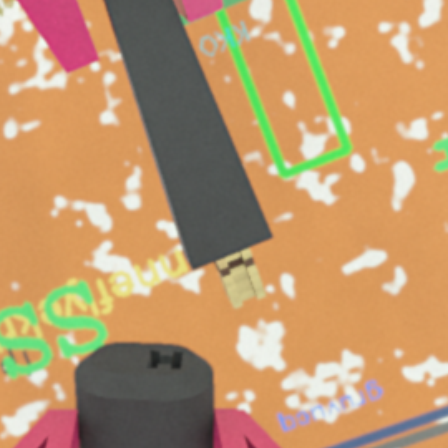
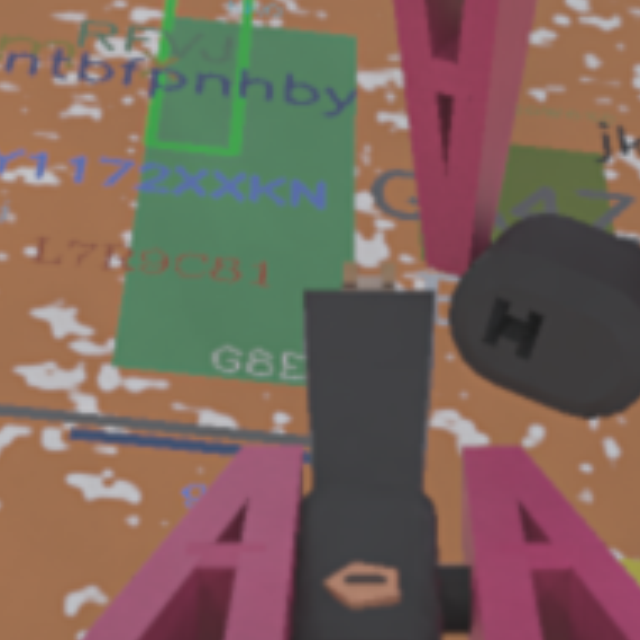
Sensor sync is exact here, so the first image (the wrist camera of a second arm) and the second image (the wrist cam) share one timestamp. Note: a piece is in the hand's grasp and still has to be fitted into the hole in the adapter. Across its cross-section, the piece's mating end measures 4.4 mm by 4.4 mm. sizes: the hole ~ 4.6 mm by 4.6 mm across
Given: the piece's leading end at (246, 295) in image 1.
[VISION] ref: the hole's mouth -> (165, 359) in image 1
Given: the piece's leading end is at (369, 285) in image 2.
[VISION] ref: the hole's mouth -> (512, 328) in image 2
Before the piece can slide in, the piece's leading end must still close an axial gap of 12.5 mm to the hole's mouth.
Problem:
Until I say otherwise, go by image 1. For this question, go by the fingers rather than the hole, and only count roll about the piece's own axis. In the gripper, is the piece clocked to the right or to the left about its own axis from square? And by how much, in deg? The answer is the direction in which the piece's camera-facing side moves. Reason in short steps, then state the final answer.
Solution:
Across its tip, its midline runs from (230, 302) to (262, 289)
Square in the fingers, that would run from (230, 302) to (262, 289)
So it's rolled about 0°
Final answer: 0°

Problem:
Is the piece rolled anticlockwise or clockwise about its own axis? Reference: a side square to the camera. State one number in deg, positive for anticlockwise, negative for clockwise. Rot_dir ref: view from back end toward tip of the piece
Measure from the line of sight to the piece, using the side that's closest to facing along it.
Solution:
5

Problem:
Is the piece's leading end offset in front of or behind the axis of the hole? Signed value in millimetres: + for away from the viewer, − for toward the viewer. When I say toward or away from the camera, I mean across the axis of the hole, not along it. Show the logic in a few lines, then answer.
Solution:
Image 1: tip at (246, 295), hole at (165, 359)
Image 2: tip at (369, 285), hole at (512, 328)
Let g be the gap along the axis, d the offset away from image 1's camera, and s the offset to the right in image 1
s ≈ 10.8 mm
In image 1 it looks 8.0 mm out along the axis: 0.85 g + 0.53 d - 0.02 s = 8.0
In image 2 it looks 5.0 mm out along the axis: 0.4 g + 0.85 d + 0.36 s = 5.0
Solving: g = 12.5 mm, d = -4.6 mm
Final answer: -4.6

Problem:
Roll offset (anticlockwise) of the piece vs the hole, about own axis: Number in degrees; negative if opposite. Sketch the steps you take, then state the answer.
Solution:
Across its tip, its midline runs from (230, 302) to (262, 289)
Matched to the hole, that would run from (229, 300) to (262, 291)
So it's rolled about 17° anticlockwise
Final answer: 17

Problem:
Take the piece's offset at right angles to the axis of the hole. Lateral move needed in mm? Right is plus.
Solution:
-10.8 mm
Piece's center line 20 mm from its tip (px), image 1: (196, 159)
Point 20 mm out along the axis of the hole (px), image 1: (162, 228)
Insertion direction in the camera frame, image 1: [0.05, 0.90, 0.43]
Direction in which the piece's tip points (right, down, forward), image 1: [0.36, 0.85, 0.37]
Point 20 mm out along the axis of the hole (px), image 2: (451, 404)
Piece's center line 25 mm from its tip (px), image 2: (368, 409)
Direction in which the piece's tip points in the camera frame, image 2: [0.03, -0.28, 0.96]
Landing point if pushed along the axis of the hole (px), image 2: (412, 245)
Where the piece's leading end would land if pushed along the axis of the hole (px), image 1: (245, 378)
